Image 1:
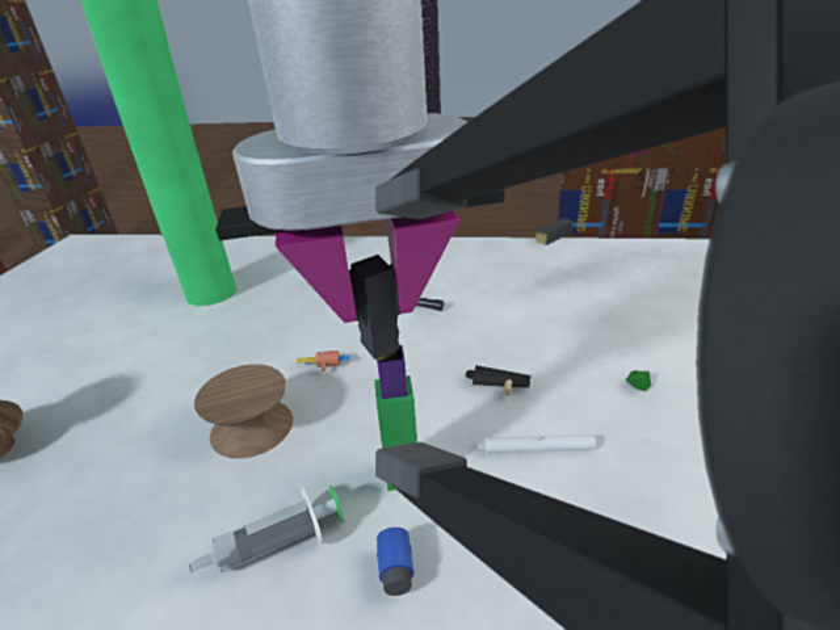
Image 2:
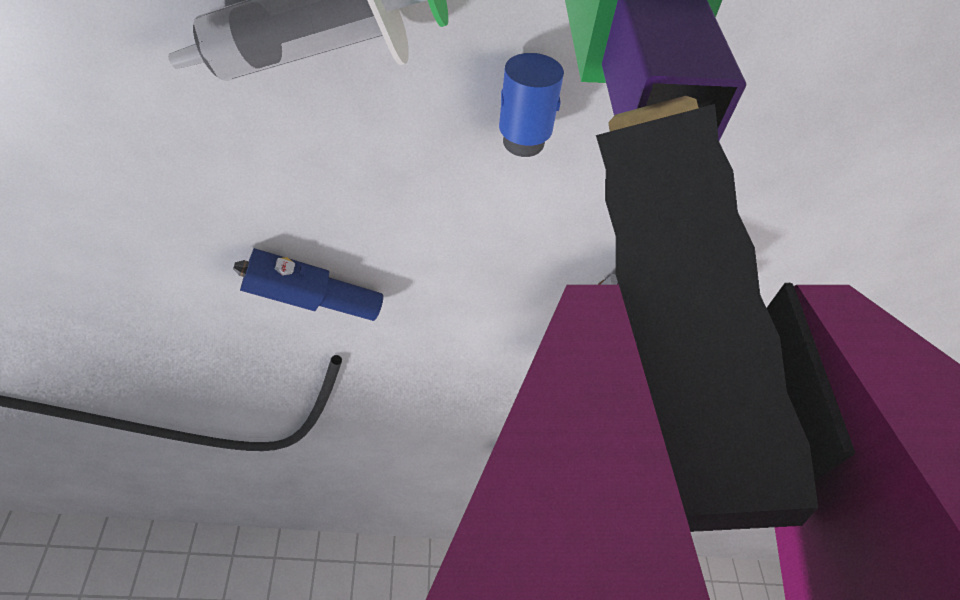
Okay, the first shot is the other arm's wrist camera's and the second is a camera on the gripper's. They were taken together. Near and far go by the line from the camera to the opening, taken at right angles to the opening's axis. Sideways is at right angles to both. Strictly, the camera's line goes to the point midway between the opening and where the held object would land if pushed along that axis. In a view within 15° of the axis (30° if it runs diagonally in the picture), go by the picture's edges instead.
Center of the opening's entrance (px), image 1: (390, 354)
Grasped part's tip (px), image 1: (381, 352)
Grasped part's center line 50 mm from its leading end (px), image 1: (372, 277)
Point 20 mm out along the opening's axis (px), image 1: (386, 323)
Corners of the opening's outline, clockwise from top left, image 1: (377, 348), (400, 346), (402, 359), (379, 362)
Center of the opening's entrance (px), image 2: (681, 120)
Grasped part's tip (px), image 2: (653, 128)
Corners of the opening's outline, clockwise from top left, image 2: (653, 83), (737, 86), (705, 153), (630, 151)
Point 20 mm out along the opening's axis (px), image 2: (713, 214)
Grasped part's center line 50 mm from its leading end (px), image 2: (721, 461)
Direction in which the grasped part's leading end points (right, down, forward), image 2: [-0.01, -0.88, 0.47]
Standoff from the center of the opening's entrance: 2.0 mm
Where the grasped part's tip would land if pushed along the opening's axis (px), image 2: (650, 120)
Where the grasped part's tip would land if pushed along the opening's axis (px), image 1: (381, 355)
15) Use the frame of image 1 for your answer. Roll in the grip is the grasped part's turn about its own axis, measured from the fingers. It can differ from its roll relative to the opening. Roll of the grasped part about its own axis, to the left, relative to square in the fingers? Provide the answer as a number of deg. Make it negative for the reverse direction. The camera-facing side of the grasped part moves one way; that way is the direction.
-21
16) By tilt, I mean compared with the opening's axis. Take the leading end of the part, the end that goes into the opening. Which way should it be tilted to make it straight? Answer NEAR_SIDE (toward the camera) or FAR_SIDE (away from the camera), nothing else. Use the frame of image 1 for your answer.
NEAR_SIDE
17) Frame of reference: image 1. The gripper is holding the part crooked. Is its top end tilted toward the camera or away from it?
toward
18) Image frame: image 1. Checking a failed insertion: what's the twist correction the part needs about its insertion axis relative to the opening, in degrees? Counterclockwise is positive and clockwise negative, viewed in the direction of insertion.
-24°
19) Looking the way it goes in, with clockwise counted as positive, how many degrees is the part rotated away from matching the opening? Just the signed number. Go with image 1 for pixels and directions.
-24
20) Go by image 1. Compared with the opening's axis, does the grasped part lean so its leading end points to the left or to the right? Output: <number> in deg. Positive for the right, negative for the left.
0
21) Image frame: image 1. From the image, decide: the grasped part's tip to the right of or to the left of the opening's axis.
Left
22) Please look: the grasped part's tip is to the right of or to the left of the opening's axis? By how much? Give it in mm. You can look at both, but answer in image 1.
Left, 4.8 mm
